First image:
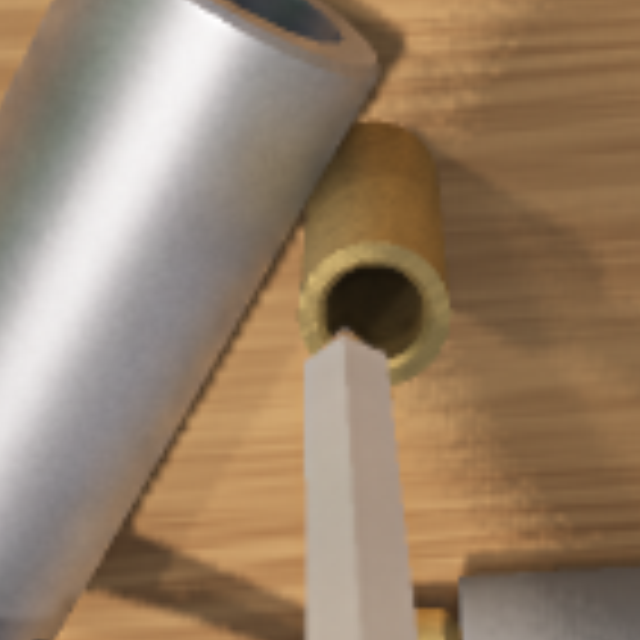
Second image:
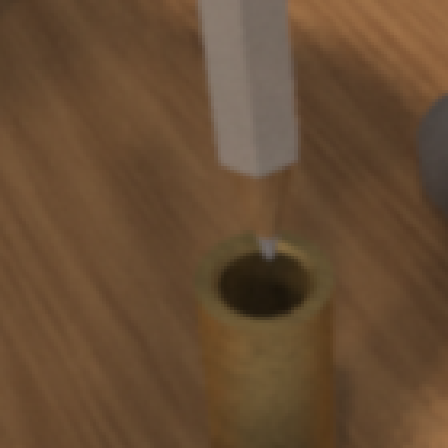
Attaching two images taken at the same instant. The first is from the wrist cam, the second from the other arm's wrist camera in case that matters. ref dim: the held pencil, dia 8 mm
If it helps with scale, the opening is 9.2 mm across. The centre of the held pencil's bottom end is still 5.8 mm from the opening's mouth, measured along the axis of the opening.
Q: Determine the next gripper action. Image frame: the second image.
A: Swing the held pencil's rear end 2.2° to the right, pivoting on its leading end. Move the held pencil 0.7 mm to the left and 2.6 mm away from the viewer. Then slide it straight in.
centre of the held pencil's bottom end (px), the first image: (344, 333)
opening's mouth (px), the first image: (374, 316)
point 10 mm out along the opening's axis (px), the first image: (374, 352)
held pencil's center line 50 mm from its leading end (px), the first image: (357, 542)
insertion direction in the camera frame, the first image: [0.02, -0.42, 0.91]
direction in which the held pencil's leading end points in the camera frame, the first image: [0.00, -0.40, 0.92]
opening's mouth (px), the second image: (264, 278)
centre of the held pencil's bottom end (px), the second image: (270, 256)
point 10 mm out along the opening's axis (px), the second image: (260, 205)
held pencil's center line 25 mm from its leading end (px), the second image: (248, 44)
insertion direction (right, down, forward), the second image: [0.04, 0.70, 0.71]
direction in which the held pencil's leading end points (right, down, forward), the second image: [0.08, 0.71, 0.70]
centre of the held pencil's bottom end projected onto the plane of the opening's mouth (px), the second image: (272, 297)
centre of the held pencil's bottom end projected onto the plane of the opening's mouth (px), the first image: (345, 312)
